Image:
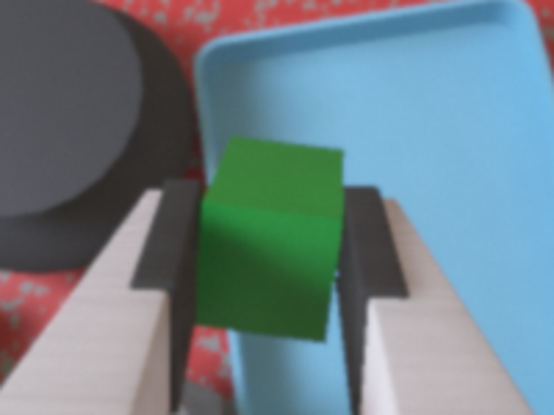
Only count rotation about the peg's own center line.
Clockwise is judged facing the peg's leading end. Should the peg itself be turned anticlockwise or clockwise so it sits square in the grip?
clockwise
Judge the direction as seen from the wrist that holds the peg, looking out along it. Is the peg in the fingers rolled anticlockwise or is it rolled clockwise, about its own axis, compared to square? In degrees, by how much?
clockwise, 4 degrees
